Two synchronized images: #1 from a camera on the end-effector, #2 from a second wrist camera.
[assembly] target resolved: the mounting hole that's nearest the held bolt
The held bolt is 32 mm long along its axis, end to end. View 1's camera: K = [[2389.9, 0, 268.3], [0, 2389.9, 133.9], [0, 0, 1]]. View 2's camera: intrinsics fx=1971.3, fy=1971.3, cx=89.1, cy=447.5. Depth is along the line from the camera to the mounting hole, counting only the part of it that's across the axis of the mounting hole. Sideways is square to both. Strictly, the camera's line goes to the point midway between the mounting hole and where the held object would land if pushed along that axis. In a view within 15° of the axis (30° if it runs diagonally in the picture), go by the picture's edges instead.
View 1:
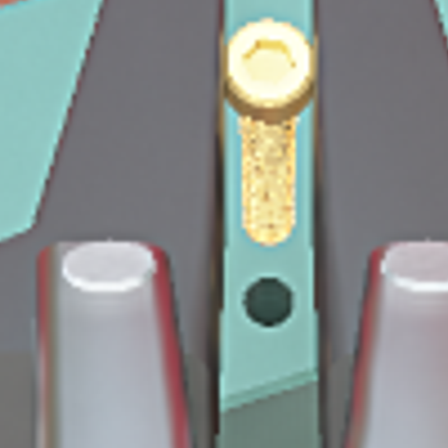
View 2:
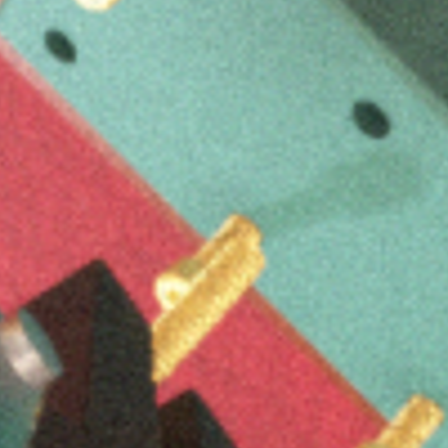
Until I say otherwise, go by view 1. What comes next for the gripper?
It's lined up and straight, so slide it straight in.
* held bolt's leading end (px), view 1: (268, 222)
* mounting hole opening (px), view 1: (268, 301)
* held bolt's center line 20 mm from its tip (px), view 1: (268, 127)
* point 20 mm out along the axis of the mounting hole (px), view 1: (268, 224)
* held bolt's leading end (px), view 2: (248, 254)
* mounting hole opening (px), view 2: (370, 119)
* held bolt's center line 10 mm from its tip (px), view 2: (183, 324)
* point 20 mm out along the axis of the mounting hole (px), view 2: (251, 249)
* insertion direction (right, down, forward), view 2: [0.60, -0.66, 0.45]
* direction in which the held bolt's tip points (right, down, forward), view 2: [0.60, -0.66, 0.45]
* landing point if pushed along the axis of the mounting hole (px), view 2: (371, 120)
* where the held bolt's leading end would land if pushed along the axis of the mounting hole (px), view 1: (268, 301)
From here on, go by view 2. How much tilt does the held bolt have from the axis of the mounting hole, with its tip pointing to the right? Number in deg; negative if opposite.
0
